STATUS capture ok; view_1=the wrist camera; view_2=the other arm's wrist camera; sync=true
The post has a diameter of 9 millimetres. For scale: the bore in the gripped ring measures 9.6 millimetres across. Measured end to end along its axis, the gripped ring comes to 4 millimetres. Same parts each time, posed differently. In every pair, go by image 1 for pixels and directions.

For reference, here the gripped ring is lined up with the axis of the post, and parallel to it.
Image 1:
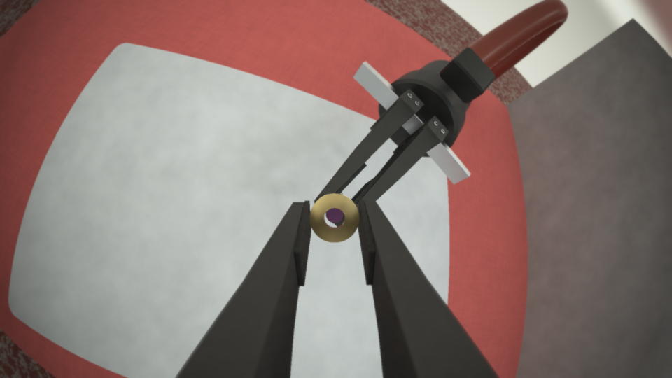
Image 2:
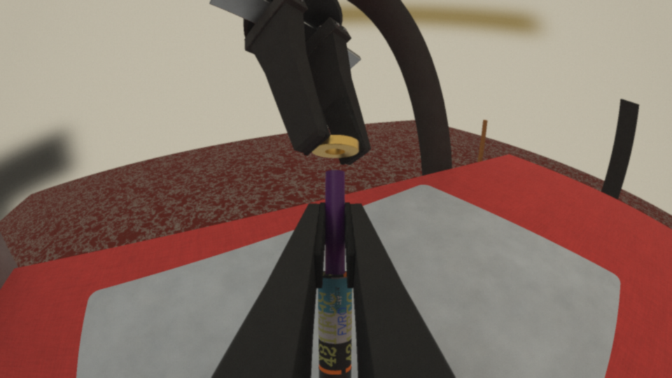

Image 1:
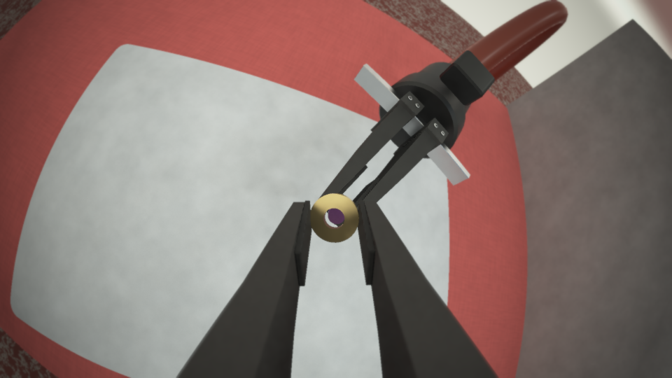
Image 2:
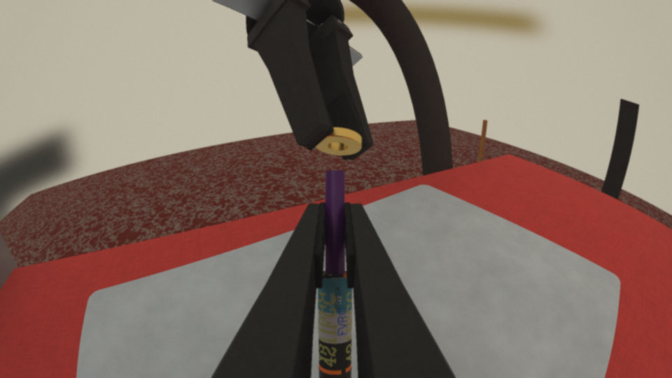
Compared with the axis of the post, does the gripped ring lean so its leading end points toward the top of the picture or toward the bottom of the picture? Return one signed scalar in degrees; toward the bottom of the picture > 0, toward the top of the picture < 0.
-1
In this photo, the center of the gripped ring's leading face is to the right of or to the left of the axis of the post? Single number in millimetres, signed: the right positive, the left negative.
-0.7
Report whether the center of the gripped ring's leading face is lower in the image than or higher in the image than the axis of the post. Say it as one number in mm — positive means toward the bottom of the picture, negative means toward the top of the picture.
-1.1
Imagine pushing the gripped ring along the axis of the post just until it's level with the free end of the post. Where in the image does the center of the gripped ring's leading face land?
(335, 213)

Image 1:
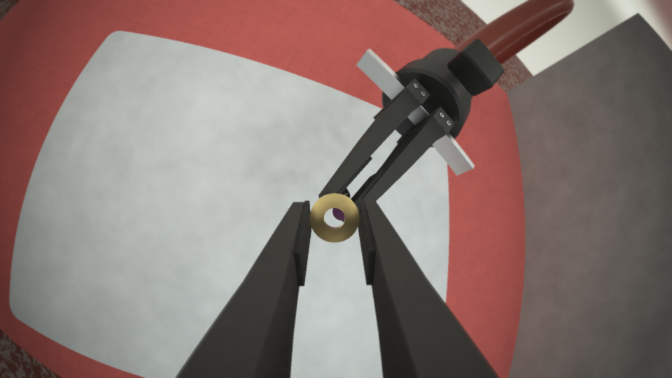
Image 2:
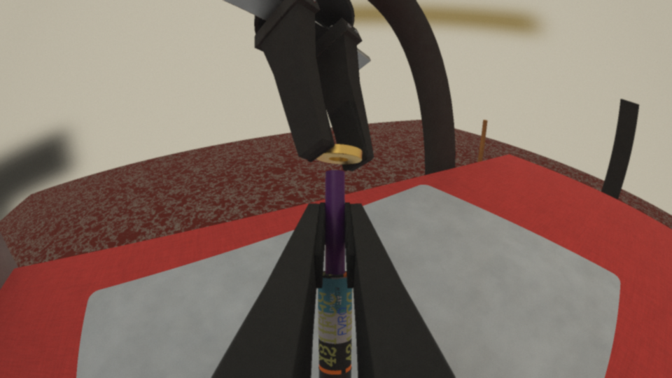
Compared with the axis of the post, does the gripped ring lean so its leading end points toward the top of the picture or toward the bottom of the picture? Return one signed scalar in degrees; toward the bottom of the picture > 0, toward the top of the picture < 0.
4
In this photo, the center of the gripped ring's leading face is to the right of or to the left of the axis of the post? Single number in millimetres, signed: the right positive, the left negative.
-3.6
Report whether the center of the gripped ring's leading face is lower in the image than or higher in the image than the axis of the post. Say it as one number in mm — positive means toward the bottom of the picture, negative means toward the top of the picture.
1.1
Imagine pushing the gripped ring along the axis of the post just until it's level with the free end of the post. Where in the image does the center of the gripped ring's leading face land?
(334, 213)

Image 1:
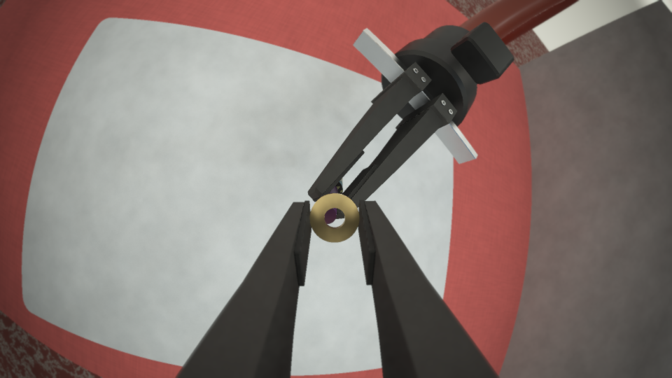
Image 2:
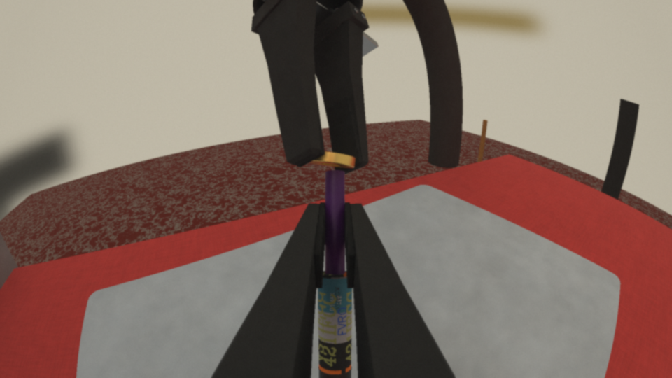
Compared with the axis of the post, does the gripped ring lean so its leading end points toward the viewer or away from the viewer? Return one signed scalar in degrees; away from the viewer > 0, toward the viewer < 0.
12
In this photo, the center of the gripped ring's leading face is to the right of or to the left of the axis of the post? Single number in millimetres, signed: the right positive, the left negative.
3.6
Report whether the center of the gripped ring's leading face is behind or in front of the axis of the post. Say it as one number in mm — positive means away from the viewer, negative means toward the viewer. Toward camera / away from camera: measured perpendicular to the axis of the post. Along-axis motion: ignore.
-0.6
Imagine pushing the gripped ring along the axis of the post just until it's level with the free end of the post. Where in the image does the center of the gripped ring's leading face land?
(334, 214)
